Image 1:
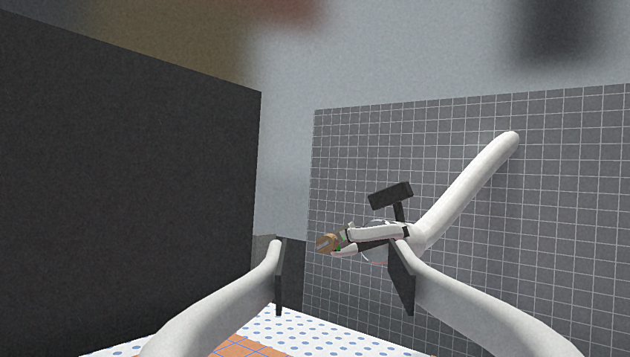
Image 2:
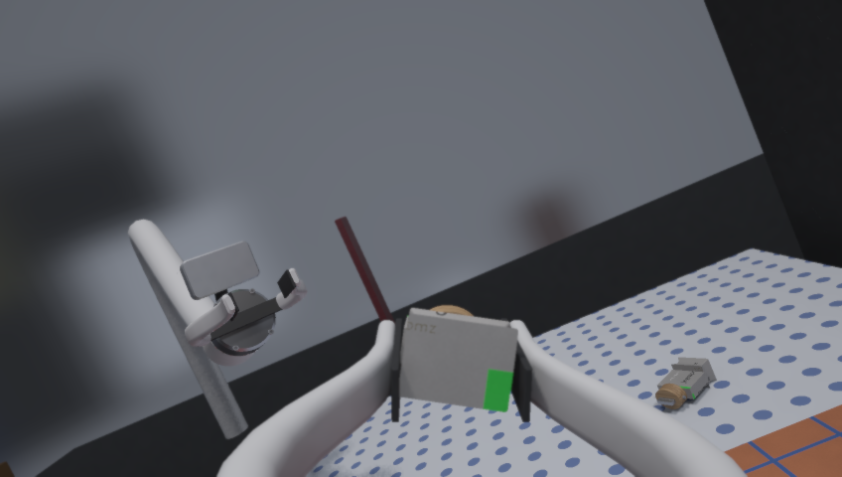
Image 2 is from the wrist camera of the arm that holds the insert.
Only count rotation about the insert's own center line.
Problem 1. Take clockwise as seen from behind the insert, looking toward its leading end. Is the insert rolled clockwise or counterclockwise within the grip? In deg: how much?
Clockwise, 8°

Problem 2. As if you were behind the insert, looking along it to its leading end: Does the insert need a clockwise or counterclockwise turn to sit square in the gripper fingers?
Counterclockwise

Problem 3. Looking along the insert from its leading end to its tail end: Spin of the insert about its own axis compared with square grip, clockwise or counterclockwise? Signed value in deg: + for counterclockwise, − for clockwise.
8
